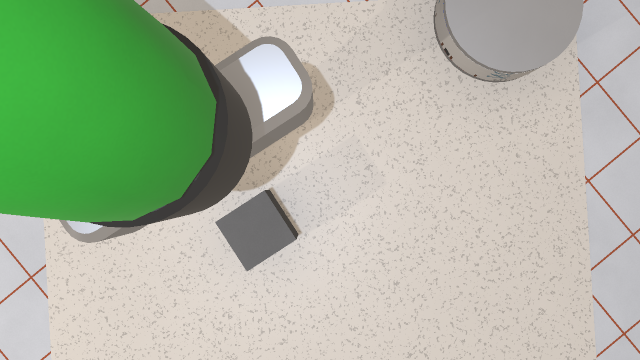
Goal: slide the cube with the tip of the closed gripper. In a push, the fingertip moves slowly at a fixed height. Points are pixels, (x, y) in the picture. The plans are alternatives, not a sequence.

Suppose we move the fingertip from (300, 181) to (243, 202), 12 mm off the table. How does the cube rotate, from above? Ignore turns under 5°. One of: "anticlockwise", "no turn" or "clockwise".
anticlockwise

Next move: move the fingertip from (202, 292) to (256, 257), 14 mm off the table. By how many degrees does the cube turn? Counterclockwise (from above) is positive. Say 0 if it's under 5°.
11

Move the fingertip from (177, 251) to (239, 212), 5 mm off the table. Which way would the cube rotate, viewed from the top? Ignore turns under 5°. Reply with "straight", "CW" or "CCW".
CW

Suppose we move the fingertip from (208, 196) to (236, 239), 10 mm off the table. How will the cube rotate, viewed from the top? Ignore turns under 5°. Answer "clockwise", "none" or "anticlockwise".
anticlockwise

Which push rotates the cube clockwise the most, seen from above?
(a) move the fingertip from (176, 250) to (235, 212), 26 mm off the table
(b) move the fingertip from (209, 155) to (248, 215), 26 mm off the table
(a)
